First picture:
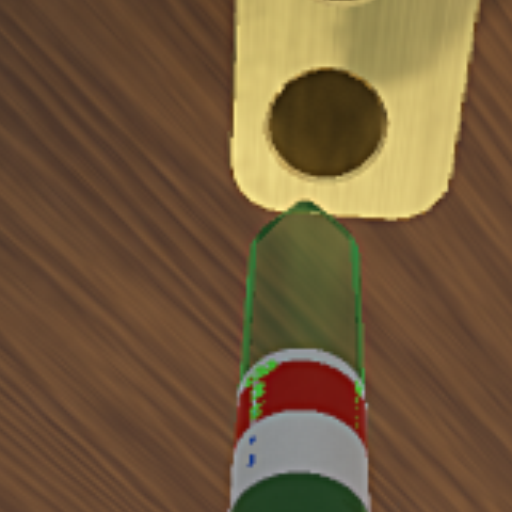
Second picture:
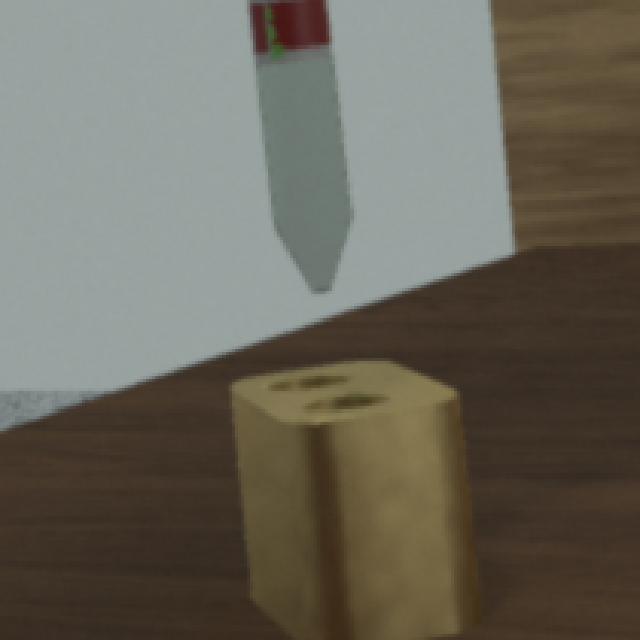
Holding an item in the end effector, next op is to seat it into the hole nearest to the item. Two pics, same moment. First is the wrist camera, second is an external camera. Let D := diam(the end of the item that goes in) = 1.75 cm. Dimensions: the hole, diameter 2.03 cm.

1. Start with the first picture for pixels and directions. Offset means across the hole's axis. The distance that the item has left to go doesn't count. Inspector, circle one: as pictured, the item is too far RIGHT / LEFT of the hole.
Left

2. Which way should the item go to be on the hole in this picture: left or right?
right

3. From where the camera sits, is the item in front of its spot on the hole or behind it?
behind
